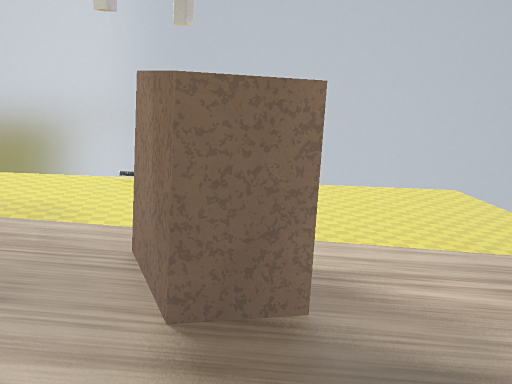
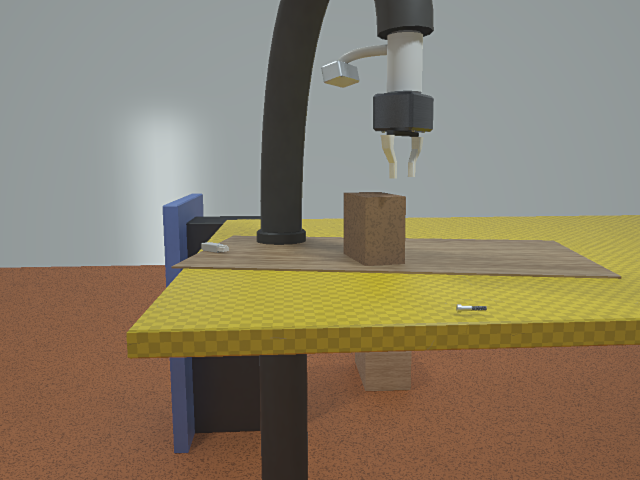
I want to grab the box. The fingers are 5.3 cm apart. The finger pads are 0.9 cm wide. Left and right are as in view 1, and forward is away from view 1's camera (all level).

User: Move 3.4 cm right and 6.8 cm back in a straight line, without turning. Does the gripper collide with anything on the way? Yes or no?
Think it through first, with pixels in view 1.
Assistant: Path of the gripper's tip: [147, 18] to [202, 5]
Height above the table: 12.2 cm to 12.2 cm
Nothing is in the way.
Answer: No
